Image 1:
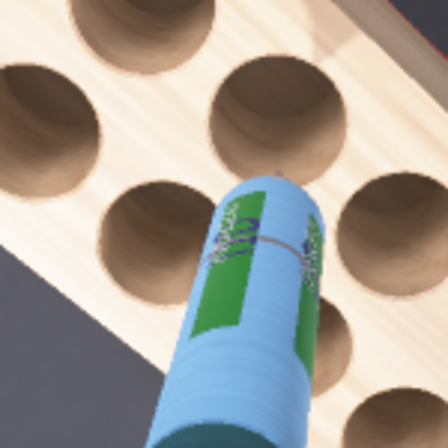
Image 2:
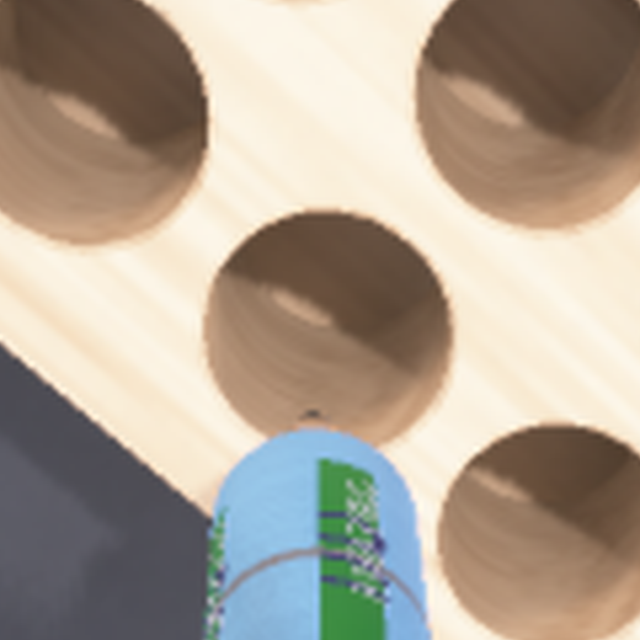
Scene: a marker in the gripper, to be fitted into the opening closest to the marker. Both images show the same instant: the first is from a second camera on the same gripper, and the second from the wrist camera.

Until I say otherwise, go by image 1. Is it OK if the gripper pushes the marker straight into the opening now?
Not yet. Tilt the marker's back end 3° to the right, pivoting on its leading end. Then slide it straight in.
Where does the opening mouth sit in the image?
(278, 125)
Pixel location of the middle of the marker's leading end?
(278, 177)
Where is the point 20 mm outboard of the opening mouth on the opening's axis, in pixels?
(278, 162)
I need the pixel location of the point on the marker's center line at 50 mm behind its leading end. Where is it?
(256, 296)
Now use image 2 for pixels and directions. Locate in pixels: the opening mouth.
(327, 338)
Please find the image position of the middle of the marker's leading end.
(313, 419)
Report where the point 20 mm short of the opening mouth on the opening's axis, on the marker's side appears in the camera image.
(318, 403)
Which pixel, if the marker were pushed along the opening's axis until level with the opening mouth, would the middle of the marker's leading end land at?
(325, 333)
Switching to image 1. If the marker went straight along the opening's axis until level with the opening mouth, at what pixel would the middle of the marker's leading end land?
(279, 128)
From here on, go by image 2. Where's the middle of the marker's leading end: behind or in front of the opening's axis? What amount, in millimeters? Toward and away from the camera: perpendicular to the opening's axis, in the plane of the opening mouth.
in front, 0.4 mm
